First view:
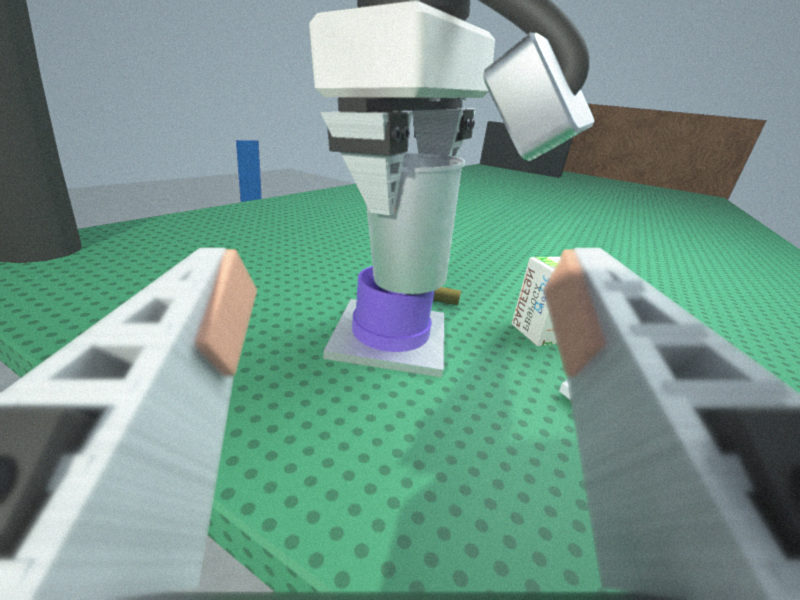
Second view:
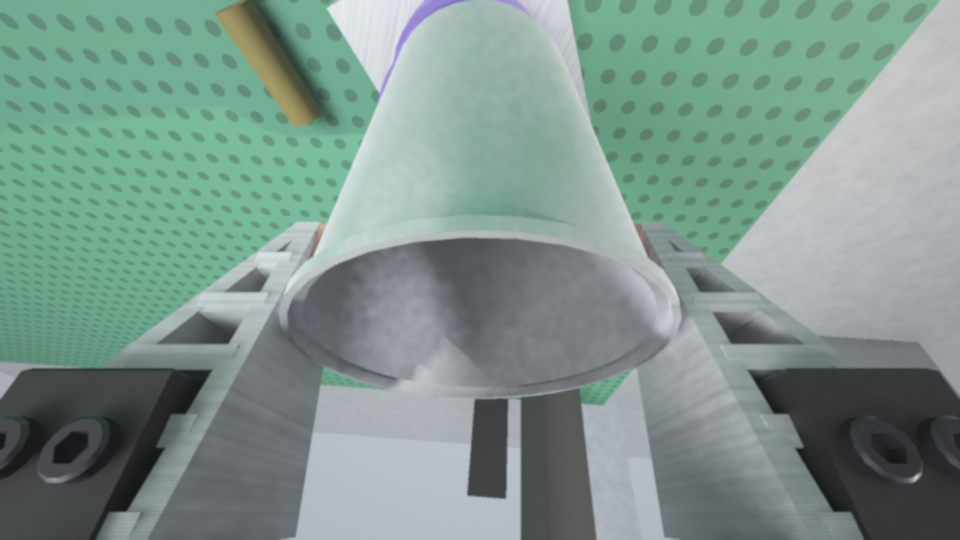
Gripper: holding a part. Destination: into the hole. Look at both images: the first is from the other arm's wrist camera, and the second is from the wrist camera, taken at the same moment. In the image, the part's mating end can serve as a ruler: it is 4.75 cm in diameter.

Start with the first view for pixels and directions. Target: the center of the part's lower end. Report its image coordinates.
(410, 277)
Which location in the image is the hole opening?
(396, 278)
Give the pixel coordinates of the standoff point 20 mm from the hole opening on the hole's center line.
(399, 251)
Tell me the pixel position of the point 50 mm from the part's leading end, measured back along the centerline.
(411, 201)
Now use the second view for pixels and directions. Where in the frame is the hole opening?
(462, 129)
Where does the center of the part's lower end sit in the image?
(480, 100)
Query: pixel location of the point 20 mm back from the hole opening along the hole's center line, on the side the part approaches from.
(455, 166)
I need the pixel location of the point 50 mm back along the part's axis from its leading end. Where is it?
(480, 238)
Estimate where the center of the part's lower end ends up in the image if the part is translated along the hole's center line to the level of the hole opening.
(481, 89)
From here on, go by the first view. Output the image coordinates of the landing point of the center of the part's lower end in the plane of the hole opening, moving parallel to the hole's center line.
(408, 287)
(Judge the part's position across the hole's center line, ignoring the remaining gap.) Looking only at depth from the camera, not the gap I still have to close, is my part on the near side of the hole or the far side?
It's on the near side.
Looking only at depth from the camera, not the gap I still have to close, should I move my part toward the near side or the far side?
Toward the far side.
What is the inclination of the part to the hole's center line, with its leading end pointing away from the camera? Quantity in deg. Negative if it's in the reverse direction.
1
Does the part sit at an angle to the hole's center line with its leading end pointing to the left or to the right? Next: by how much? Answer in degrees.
right, 6°
